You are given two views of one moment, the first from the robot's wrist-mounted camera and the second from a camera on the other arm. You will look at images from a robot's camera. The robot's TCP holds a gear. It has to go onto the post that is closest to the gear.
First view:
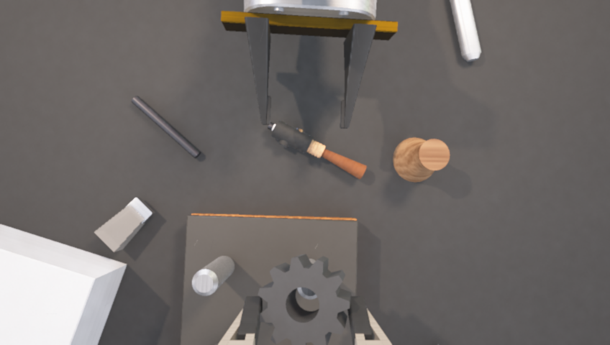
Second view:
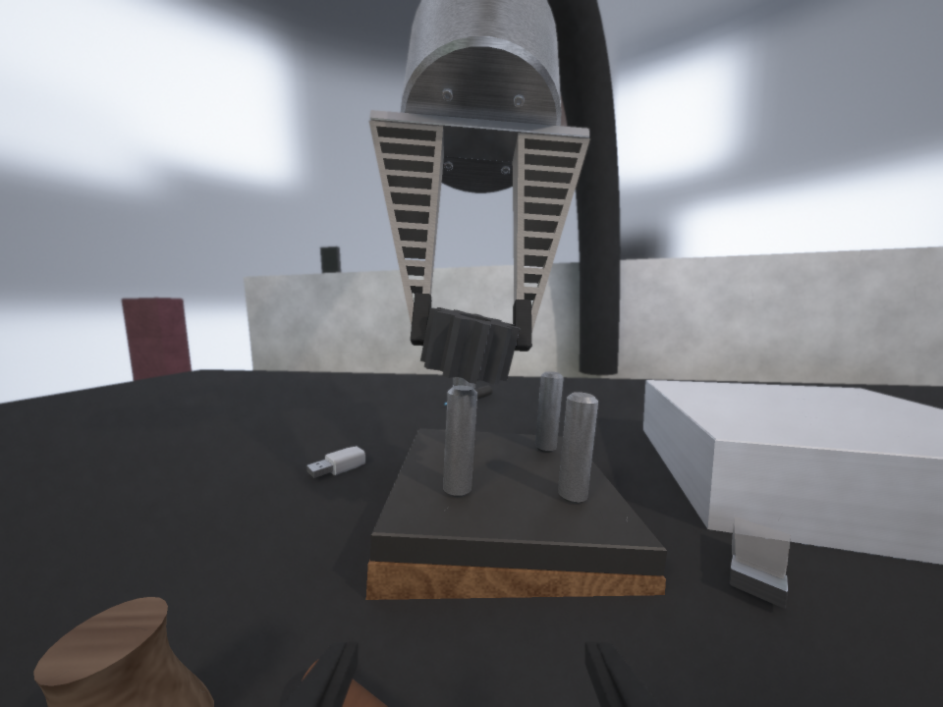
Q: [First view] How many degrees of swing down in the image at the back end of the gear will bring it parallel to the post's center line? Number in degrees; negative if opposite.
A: +5

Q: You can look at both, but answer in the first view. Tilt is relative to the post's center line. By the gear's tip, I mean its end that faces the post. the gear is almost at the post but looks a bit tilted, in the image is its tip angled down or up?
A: its tip is angled down.

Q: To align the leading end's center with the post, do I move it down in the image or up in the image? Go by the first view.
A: up

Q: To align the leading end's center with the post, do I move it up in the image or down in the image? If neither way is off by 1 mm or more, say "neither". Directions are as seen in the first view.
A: up
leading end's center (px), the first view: (310, 295)
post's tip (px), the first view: (310, 286)
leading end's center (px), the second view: (464, 368)
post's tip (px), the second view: (462, 387)
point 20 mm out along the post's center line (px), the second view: (465, 340)
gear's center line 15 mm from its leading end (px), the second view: (471, 334)
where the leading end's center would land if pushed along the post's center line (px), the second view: (463, 386)
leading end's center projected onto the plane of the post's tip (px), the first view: (310, 291)

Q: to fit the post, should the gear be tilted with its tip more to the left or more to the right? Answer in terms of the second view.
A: right

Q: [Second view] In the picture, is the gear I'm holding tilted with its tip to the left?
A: Yes
